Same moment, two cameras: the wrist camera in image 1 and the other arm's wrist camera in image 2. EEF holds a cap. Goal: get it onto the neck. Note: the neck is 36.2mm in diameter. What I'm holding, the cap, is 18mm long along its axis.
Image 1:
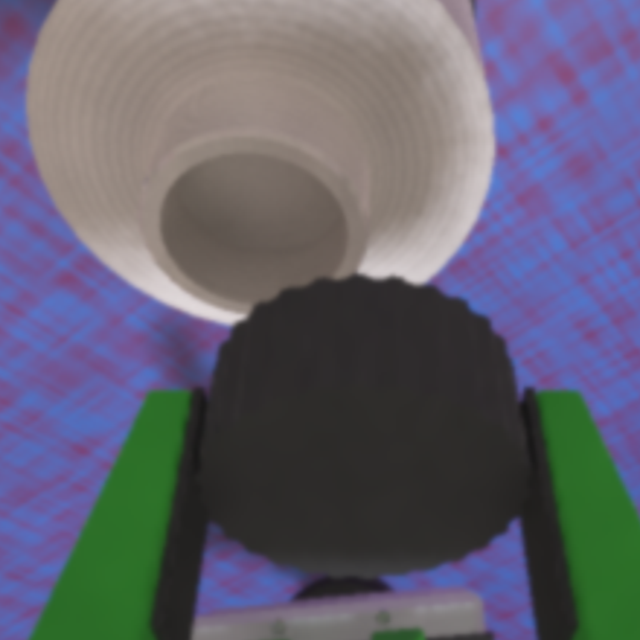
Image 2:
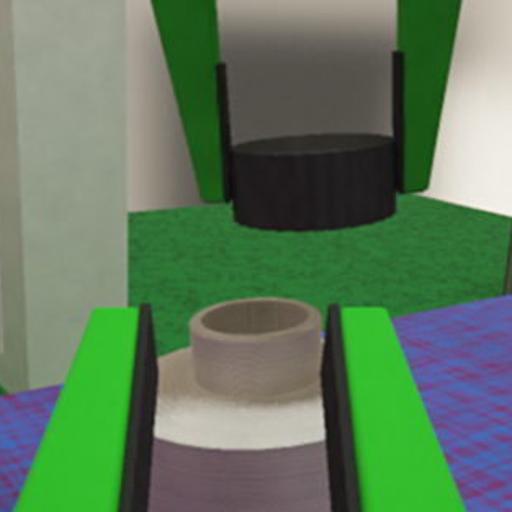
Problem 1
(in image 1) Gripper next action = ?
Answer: Shift the cap 17.6 mm left and 2.7 mm closer to the camera. Then slide it straight on.
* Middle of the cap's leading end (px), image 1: (363, 388)
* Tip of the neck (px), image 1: (254, 235)
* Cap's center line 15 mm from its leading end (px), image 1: (363, 476)
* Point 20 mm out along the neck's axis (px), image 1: (242, 323)
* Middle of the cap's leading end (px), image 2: (314, 214)
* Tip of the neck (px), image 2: (254, 316)
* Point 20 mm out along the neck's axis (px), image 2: (250, 245)
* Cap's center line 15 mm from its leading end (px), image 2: (311, 155)
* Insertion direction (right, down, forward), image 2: [0.07, 0.95, 0.31]
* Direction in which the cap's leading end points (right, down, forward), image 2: [0.07, 0.95, 0.31]
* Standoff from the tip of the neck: 28.4 mm
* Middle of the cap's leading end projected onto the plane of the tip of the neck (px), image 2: (318, 319)
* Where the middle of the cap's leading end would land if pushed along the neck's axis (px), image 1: (363, 258)
